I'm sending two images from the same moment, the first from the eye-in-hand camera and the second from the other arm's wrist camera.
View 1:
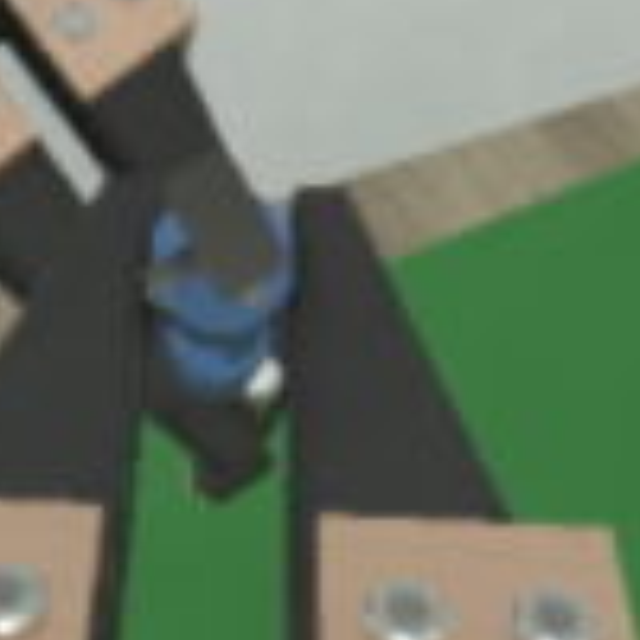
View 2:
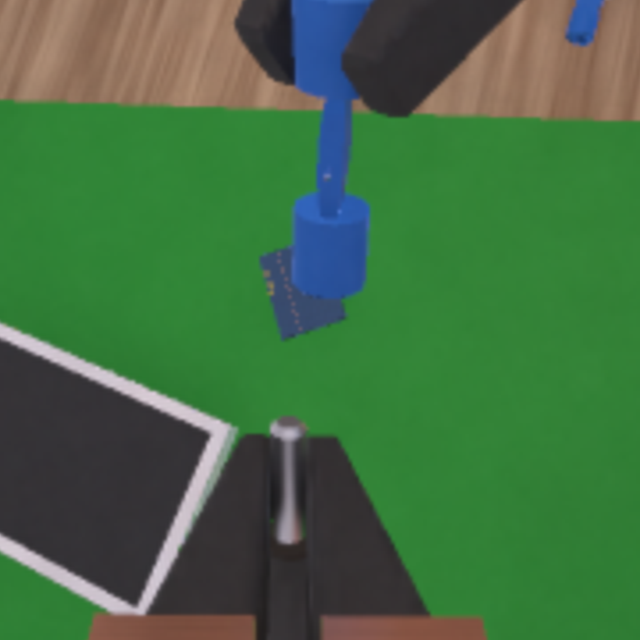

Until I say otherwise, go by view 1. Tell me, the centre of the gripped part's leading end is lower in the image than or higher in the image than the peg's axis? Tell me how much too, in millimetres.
Lower, 2 mm
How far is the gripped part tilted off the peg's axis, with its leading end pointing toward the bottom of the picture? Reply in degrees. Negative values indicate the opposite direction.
0
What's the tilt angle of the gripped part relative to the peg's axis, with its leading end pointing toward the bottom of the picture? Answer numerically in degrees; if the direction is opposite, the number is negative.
0
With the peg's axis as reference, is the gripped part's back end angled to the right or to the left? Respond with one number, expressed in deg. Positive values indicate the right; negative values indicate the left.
-3
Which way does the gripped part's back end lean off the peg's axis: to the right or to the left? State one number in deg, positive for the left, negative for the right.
3
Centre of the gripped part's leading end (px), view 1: (218, 348)
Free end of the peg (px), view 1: (257, 375)
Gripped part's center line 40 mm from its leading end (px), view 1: (223, 250)
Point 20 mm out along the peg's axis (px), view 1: (272, 340)
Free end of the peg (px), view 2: (288, 421)
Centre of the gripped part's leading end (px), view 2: (328, 281)
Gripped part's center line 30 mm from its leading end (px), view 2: (339, 55)
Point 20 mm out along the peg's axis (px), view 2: (287, 297)
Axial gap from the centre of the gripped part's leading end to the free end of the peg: 24 mm
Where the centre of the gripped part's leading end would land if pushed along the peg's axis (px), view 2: (326, 432)
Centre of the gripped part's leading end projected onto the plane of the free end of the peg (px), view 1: (206, 389)
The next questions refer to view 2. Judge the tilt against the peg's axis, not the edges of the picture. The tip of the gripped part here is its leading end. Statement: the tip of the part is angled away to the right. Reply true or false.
false
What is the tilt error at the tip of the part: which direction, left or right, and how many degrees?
Left, 2°
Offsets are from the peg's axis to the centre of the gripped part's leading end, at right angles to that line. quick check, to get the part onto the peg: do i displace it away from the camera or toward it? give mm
away from the camera, 2 mm
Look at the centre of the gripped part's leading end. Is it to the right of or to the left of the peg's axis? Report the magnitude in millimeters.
Right, 5 mm
